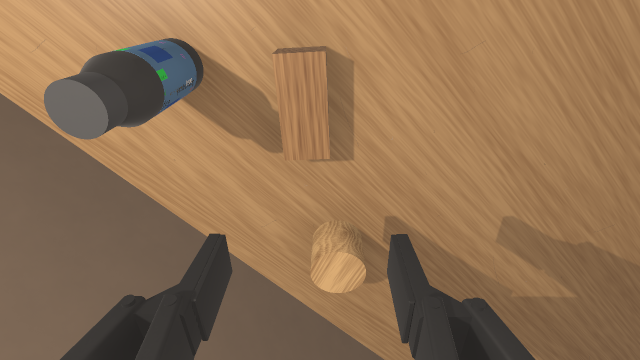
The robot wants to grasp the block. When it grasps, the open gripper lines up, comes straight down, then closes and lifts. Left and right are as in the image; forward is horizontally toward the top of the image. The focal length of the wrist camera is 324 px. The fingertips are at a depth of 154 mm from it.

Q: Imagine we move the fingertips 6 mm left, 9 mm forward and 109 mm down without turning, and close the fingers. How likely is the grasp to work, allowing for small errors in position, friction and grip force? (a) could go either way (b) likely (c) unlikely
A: a

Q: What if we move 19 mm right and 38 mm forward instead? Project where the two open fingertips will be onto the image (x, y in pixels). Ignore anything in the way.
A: (261, 184) and (443, 183)

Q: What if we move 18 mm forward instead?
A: (224, 223) and (392, 223)

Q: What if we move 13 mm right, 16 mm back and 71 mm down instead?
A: (279, 201) and (389, 201)

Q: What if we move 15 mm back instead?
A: (233, 276) and (385, 277)

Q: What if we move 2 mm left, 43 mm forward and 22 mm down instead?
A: (225, 152) and (386, 151)

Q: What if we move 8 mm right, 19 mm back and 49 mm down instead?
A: (266, 223) and (386, 223)

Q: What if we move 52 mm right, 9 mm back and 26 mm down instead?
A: (335, 235) and (472, 235)

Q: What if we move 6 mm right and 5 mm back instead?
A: (243, 260) and (400, 261)
